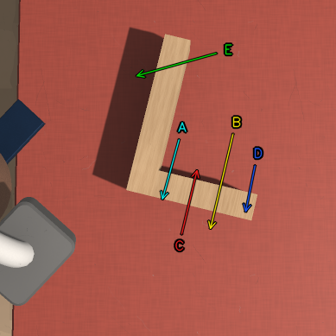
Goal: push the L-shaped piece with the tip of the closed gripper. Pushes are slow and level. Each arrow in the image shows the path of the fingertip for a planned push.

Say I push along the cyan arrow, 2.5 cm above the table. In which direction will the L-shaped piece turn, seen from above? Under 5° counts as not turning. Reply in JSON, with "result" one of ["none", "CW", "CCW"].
{"result": "none"}
